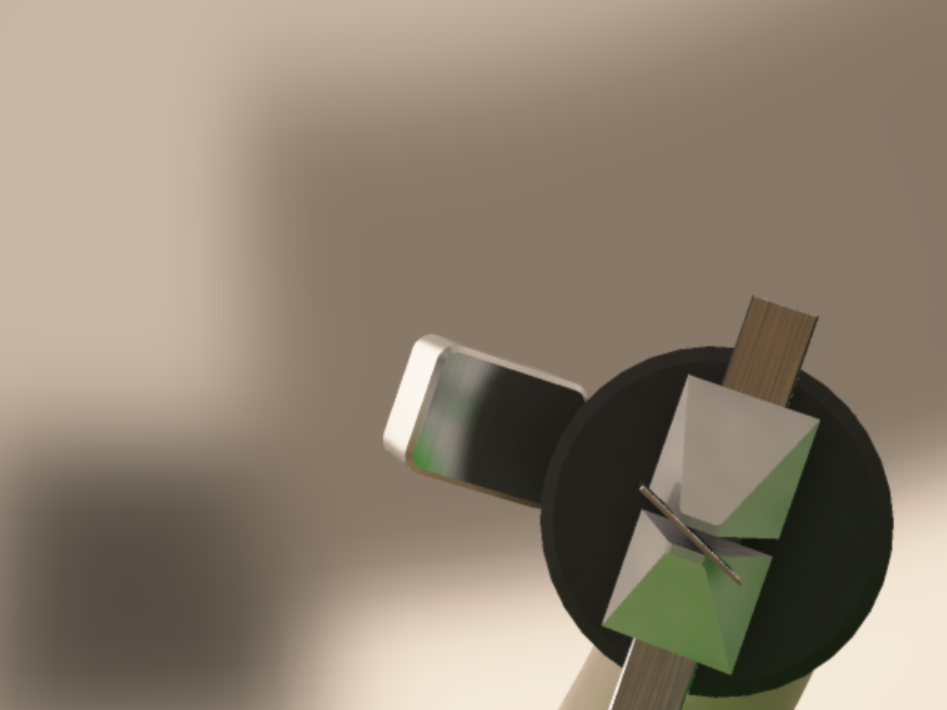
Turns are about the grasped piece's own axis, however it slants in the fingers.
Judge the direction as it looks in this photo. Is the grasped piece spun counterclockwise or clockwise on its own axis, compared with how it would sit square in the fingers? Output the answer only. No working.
clockwise
